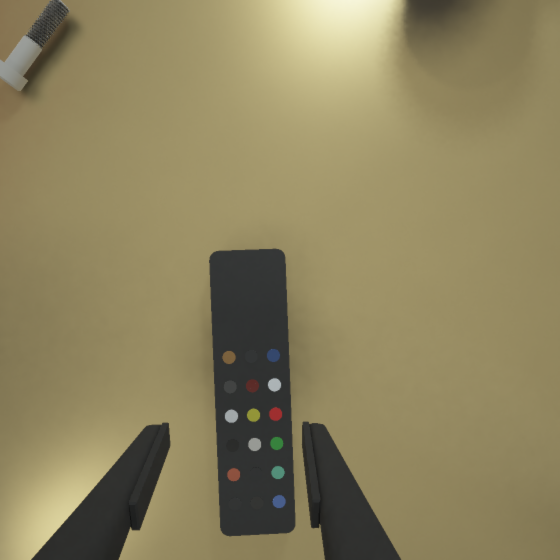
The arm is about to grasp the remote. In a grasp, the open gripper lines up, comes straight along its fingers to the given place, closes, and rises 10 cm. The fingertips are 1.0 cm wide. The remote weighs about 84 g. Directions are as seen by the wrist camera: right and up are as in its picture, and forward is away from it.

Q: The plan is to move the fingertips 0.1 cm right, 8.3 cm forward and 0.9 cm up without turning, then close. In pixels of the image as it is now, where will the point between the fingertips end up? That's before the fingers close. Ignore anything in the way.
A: (254, 360)

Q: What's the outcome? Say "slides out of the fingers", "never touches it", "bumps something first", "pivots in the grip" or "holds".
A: holds

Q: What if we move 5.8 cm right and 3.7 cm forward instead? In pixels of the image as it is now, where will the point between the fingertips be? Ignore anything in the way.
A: (371, 401)

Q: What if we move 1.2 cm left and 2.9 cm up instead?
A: (204, 353)

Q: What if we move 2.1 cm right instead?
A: (294, 433)
